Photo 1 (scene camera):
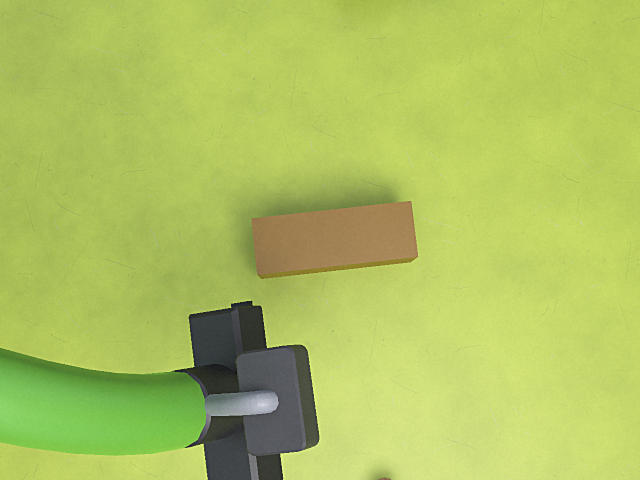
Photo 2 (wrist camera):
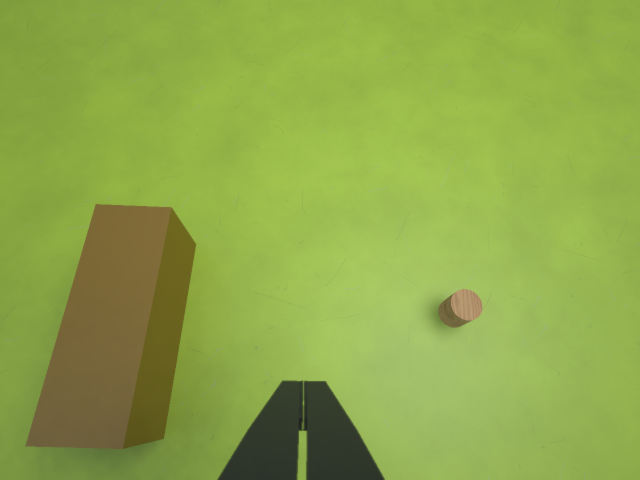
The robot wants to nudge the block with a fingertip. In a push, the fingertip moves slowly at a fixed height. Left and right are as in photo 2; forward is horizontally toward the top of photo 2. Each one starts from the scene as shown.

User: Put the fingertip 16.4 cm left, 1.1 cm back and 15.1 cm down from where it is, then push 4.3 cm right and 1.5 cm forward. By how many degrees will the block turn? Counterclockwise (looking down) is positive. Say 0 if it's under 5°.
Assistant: 23

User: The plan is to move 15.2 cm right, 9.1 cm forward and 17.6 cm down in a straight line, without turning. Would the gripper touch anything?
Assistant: Yes
